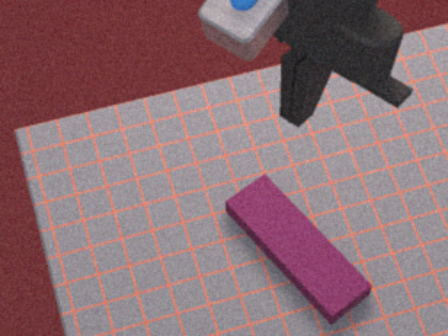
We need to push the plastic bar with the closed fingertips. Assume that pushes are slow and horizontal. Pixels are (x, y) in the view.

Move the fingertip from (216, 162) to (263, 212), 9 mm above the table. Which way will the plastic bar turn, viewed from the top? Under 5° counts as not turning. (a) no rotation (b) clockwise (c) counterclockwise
a
